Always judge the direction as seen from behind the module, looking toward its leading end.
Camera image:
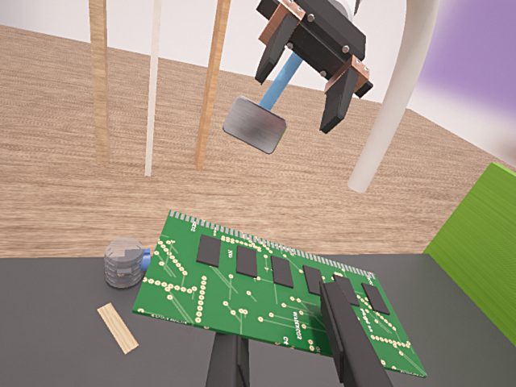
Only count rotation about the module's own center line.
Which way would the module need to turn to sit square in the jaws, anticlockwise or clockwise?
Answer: Anticlockwise

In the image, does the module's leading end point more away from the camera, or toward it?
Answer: Away
